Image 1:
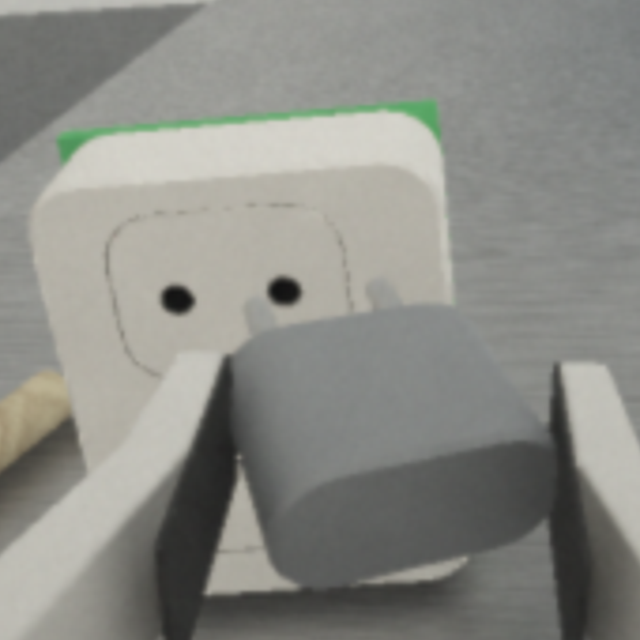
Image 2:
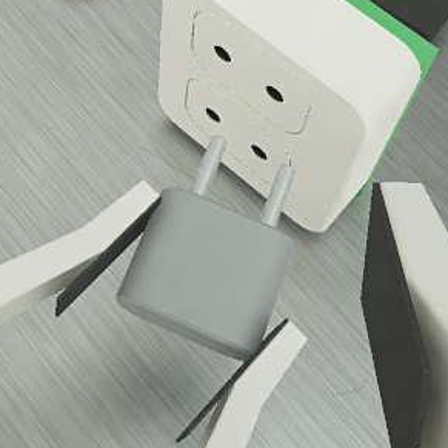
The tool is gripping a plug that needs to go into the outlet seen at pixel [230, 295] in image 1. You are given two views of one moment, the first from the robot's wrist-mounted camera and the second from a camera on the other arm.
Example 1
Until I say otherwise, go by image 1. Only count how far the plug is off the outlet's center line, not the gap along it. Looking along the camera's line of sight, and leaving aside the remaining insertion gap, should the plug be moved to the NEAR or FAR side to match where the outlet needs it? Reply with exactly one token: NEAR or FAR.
FAR
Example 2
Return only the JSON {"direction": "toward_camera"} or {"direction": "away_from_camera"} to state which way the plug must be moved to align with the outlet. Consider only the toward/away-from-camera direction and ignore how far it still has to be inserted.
{"direction": "away_from_camera"}
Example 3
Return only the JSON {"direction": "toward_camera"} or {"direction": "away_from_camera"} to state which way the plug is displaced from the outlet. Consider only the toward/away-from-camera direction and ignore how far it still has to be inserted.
{"direction": "toward_camera"}
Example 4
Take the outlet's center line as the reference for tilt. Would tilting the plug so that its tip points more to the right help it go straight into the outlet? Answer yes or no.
yes
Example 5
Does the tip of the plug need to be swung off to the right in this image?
Yes.
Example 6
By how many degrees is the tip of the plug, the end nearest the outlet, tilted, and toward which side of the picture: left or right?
20° to the left
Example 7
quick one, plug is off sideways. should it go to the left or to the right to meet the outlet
to the left
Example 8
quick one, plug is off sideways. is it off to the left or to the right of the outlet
to the right
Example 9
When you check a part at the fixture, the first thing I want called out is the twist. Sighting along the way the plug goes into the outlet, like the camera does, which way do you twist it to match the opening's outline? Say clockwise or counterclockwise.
counterclockwise
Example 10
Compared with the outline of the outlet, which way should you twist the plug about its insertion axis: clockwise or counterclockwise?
Twist it counterclockwise.
